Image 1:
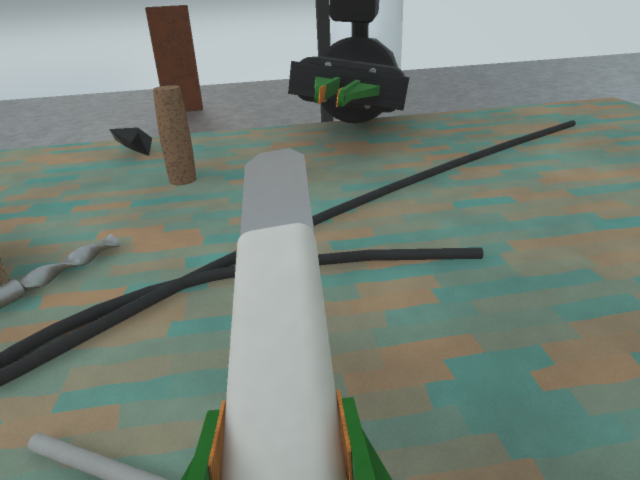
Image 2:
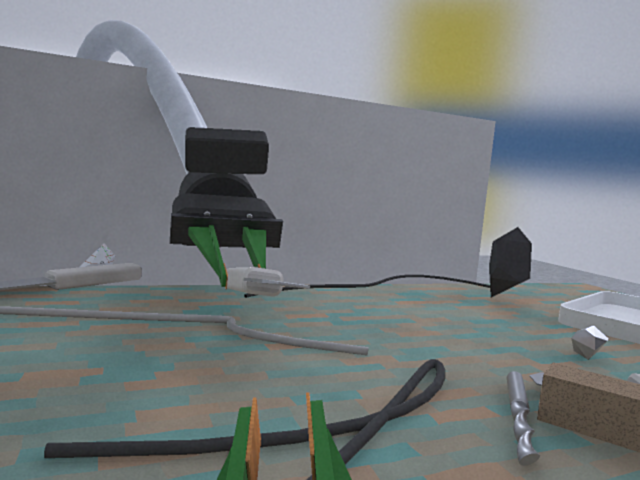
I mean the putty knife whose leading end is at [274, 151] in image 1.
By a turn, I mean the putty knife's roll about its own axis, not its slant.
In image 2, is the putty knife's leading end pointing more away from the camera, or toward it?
Toward
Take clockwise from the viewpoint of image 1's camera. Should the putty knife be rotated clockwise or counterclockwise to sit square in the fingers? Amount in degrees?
Clockwise, 6.7°
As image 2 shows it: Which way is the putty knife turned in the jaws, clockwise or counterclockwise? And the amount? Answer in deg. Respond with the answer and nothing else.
Clockwise, 6.7°
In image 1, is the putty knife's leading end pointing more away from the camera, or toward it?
Away
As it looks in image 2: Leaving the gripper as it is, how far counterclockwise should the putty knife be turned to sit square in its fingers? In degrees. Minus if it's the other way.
6.7
